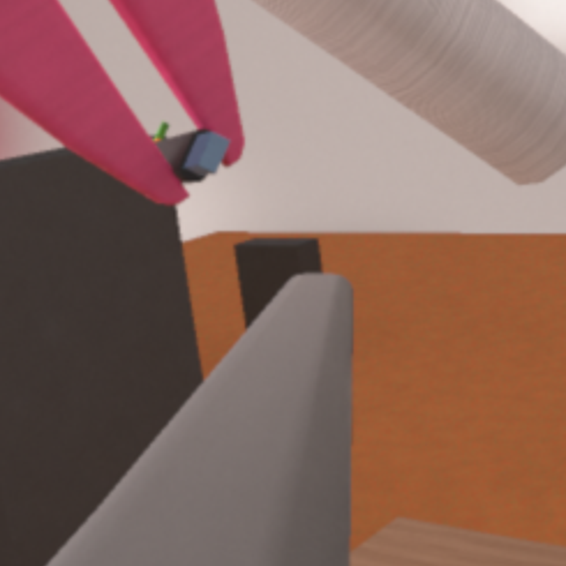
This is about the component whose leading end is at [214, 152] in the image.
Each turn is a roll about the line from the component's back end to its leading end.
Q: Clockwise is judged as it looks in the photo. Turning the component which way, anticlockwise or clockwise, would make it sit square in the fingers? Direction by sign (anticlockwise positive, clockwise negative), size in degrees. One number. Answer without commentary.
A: -30
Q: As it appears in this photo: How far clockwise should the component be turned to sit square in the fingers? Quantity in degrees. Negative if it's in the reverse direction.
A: 30
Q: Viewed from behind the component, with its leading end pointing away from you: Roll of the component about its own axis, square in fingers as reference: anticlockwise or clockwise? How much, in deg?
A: clockwise, 30°
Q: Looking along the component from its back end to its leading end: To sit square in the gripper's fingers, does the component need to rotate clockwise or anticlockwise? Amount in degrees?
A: anticlockwise, 30°
